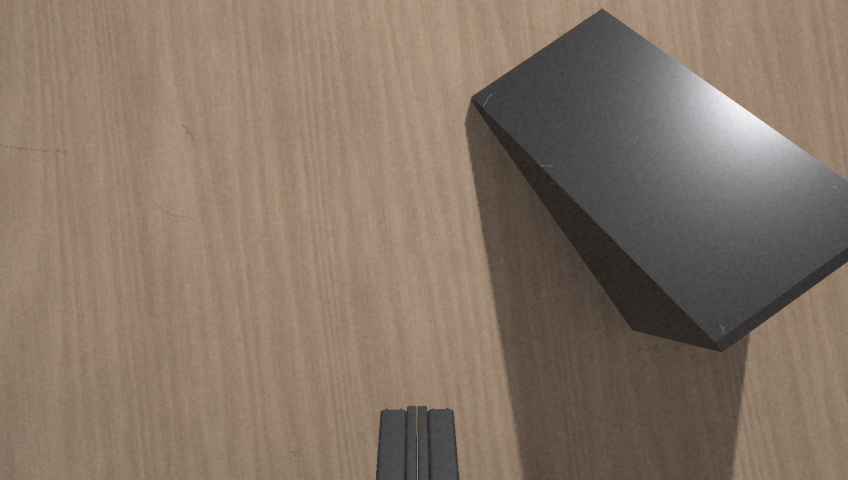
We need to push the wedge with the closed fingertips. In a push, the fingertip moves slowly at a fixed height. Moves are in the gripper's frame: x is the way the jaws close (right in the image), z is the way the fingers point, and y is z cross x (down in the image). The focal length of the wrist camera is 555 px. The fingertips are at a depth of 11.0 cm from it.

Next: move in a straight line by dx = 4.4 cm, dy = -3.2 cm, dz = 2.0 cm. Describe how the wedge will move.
It slides along with almost no turn.
